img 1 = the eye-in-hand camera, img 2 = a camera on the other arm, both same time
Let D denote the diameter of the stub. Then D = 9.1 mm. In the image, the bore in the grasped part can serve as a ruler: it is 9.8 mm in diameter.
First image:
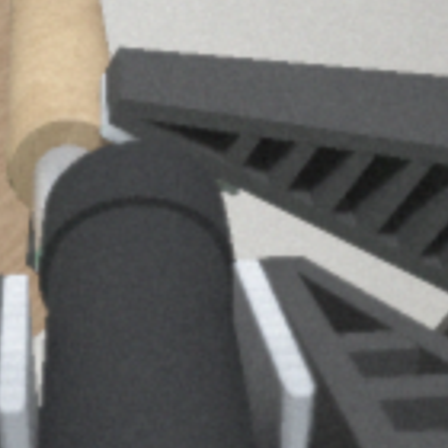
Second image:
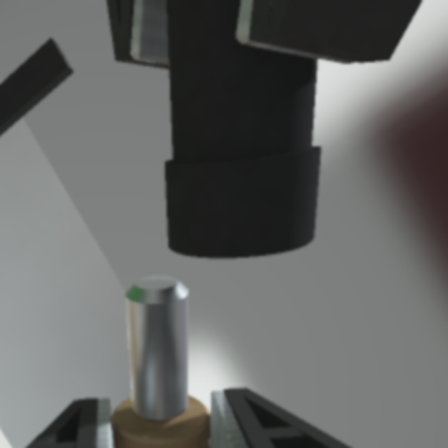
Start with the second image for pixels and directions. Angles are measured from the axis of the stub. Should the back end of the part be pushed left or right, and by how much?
Right, 2°
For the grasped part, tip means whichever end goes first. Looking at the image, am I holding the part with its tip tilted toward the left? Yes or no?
No
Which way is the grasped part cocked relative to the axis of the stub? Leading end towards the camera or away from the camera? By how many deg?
towards, 3 degrees
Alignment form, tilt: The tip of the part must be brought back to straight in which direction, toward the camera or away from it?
The tip must be brought back 3° away from the camera.
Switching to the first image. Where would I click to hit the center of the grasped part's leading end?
[133, 220]
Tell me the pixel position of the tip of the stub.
[74, 267]
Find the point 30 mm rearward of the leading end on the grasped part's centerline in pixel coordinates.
[143, 420]
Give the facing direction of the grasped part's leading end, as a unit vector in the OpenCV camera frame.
[0.07, -0.60, 0.80]
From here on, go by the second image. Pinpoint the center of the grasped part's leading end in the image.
[238, 242]
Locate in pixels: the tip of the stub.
[156, 282]
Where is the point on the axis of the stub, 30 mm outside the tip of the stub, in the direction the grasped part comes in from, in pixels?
[147, 24]
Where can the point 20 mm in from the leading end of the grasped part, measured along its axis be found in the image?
[241, 68]
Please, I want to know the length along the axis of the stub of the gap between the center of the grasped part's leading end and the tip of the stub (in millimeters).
5.0 mm
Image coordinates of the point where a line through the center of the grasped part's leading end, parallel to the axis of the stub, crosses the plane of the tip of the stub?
[237, 278]
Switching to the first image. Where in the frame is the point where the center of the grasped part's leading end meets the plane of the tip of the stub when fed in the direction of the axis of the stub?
[129, 194]
